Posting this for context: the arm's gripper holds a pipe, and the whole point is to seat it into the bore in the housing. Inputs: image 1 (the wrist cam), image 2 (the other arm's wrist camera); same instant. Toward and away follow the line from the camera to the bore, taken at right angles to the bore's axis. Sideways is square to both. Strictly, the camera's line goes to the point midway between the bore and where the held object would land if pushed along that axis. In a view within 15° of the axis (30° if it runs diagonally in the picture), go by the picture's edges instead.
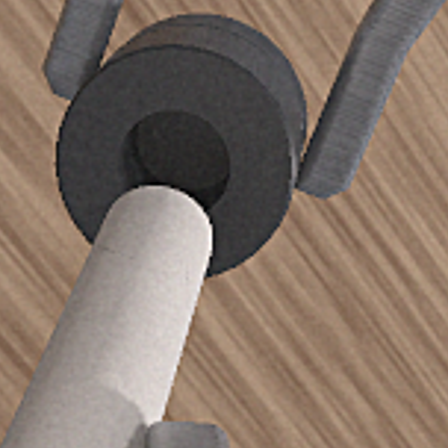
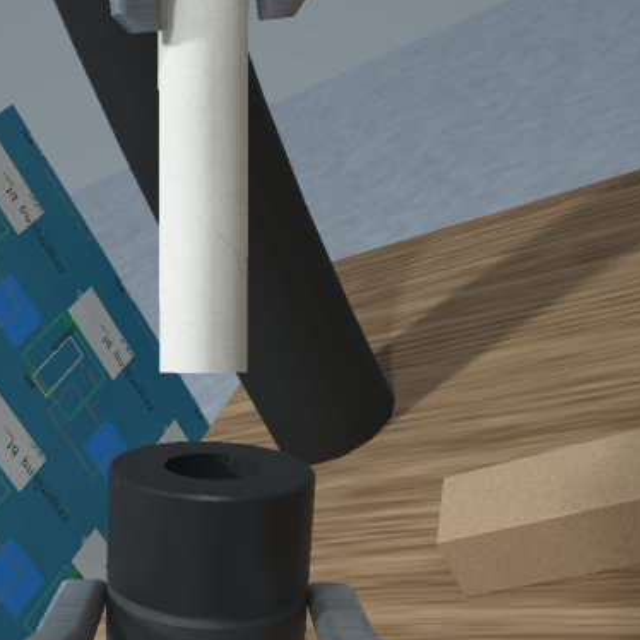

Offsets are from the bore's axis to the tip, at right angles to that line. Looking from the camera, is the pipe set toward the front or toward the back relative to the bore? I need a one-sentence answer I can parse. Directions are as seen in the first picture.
It is set toward the back.

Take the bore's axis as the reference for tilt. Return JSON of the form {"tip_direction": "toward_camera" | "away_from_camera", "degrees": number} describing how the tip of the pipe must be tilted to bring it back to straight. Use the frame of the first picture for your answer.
{"tip_direction": "away_from_camera", "degrees": 8}

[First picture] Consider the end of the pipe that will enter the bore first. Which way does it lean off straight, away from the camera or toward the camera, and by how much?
Toward the camera, 8°

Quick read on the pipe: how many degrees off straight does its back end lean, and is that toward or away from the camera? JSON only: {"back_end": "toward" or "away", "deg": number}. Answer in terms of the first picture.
{"back_end": "away", "deg": 8}
